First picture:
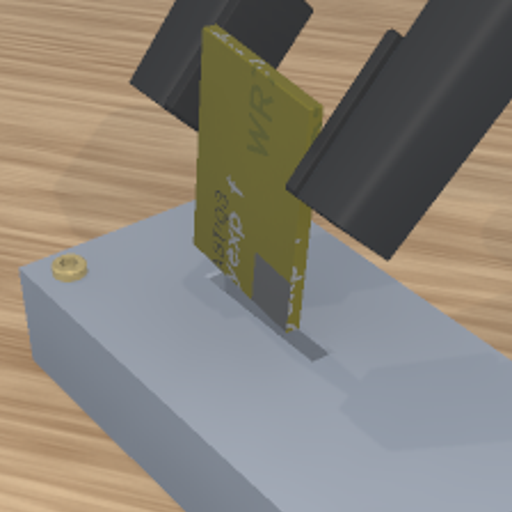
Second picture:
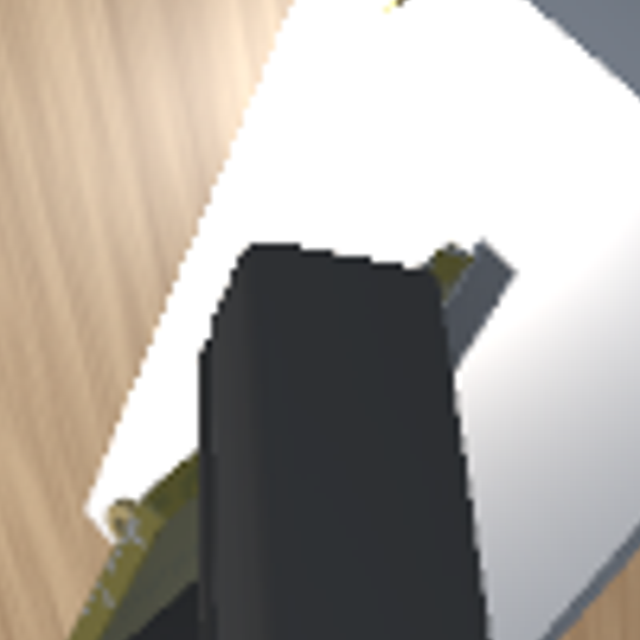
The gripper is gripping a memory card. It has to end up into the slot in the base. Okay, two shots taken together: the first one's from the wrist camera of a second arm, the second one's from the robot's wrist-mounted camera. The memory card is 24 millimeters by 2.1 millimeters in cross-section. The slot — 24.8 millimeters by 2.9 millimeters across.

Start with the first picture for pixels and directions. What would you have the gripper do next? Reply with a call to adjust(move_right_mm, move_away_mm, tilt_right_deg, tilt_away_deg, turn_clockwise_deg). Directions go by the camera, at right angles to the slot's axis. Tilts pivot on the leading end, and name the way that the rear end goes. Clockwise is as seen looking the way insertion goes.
adjust(3.1, -1.3, -5, 0, -3)
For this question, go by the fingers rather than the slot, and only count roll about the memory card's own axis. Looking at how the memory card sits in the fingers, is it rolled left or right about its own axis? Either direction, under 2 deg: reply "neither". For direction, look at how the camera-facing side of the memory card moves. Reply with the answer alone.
left
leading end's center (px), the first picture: (244, 286)
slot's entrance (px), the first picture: (267, 312)
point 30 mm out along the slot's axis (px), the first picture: (265, 110)
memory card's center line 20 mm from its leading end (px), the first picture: (254, 154)
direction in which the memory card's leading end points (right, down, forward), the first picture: [-0.06, 0.71, 0.70]
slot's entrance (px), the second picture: (432, 363)
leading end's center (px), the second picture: (400, 344)
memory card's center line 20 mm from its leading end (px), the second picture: (224, 495)
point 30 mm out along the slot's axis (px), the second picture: (153, 565)
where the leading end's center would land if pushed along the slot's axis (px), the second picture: (429, 324)
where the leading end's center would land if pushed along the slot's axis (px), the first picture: (244, 307)
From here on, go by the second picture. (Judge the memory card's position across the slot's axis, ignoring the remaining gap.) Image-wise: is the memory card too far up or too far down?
Too far up
